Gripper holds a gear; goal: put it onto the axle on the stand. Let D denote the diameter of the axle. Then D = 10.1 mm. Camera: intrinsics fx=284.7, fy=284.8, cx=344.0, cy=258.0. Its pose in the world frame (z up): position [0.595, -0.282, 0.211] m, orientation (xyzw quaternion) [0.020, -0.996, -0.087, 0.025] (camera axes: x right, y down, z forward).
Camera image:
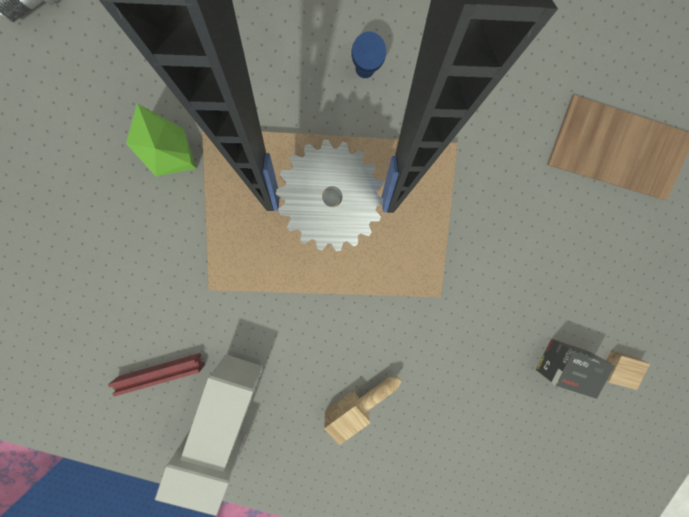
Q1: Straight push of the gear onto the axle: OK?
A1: Not yet. Tilt the gear's upper end 8° left and 4° toward the bottom of the picture, pivoting on its lower end. Shift the gear 1 mm toward the top of the picture. Then push it straight on.
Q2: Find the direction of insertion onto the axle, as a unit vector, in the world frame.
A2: [0.00, 0.00, -1.00]
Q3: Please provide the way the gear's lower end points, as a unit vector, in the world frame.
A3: [0.14, 0.08, -0.99]
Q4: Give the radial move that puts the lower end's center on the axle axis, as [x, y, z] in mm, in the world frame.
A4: [-0.5, -0.7, 0.0]
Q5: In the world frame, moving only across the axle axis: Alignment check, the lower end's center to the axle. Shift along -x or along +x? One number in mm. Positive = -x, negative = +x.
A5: 0
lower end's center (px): (330, 198)
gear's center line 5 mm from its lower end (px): (331, 197)
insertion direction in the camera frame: [-0.05, -0.17, 0.98]
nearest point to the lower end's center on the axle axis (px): (330, 197)
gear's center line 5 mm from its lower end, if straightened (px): (329, 198)
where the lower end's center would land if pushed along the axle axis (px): (330, 199)
